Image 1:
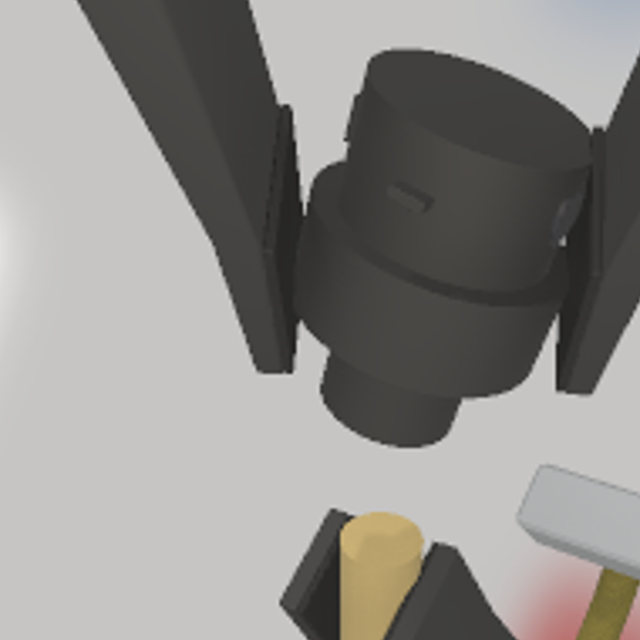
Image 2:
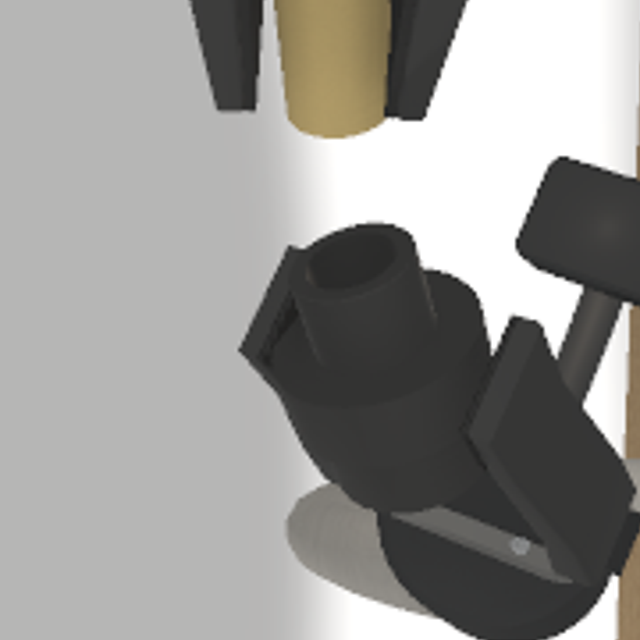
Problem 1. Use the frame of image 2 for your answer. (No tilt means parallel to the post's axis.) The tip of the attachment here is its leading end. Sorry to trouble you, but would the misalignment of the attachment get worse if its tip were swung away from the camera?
Yes
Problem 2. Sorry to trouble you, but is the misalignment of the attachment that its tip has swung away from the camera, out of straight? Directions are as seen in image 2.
Yes
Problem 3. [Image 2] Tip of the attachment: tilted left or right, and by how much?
Left by 12°
